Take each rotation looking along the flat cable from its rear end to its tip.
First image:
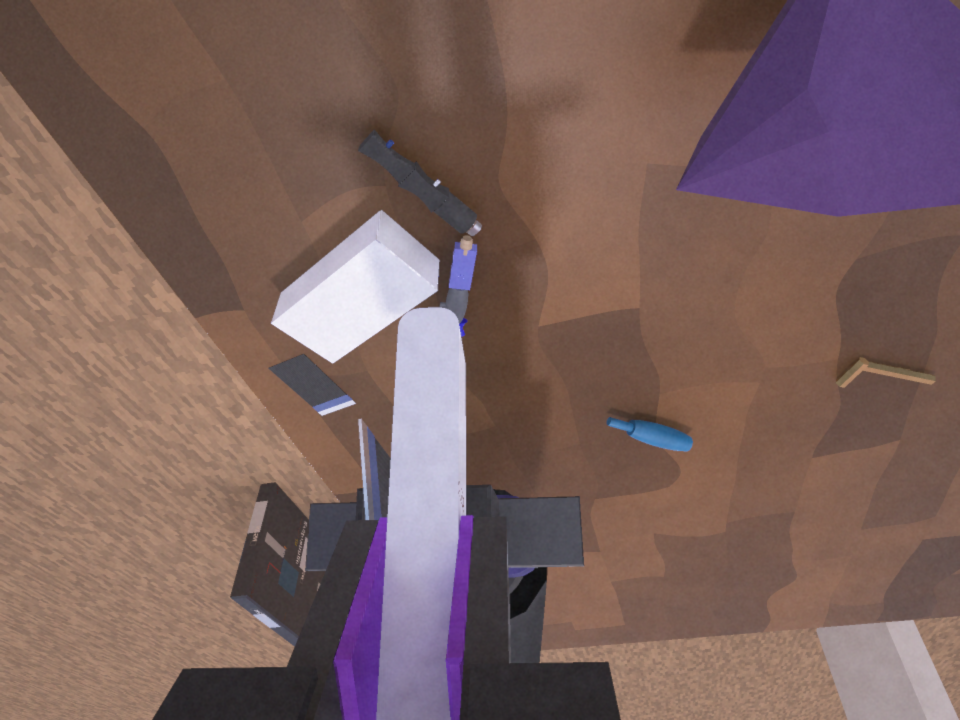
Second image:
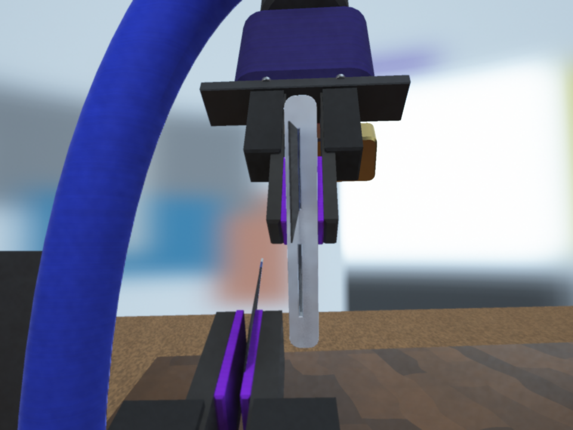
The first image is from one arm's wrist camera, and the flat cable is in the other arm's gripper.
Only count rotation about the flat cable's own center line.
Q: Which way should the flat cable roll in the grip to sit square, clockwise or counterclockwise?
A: Counterclockwise
